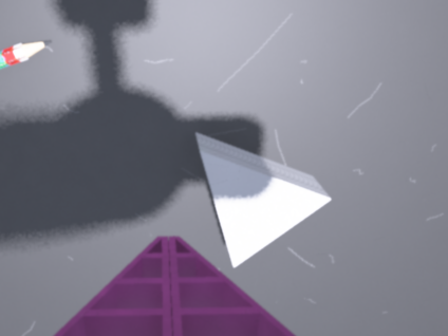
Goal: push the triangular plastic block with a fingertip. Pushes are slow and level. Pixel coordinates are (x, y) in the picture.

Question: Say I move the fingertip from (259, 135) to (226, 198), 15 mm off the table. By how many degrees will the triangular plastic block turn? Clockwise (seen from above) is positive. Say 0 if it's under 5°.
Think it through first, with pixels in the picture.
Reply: In the picture, it goes mostly down.
The center of mass is at (250, 195).
The push's line passes left of the center of mass.
Pushing down, left of the center of mass, turns it counterclockwise.
Answer: -35
